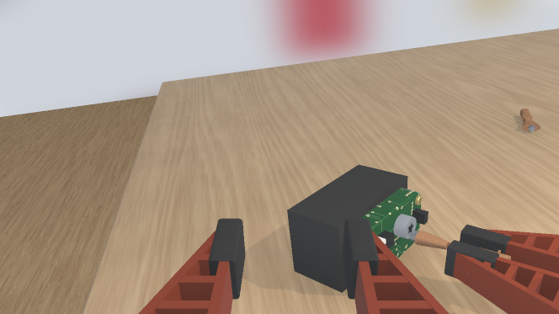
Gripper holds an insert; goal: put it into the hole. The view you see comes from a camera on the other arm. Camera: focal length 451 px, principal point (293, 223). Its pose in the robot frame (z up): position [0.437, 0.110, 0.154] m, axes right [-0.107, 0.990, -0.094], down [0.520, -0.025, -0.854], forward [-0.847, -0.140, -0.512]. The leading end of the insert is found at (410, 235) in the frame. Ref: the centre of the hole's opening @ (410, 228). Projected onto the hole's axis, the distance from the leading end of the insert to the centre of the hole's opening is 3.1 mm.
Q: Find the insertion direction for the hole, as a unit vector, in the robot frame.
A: [-0.57, -0.82, 0.00]
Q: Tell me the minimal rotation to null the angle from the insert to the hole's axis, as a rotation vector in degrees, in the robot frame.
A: [-2, 1, 0]
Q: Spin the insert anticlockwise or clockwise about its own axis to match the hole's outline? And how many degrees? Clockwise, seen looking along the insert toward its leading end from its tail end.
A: Hard to tell from this view: somewhere between 8° anticlockwise and 53° anticlockwise. A closer look or another angle would help.
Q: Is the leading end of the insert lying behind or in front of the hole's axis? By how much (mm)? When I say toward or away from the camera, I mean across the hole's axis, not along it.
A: In front, 4 mm
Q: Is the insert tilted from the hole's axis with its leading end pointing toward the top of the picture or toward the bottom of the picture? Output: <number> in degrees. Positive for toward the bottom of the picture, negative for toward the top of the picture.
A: 2
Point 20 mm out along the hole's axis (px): (447, 239)
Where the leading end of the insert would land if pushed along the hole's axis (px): (405, 233)
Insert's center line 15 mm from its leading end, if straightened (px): (438, 244)
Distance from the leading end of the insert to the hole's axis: 5 mm
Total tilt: 2°
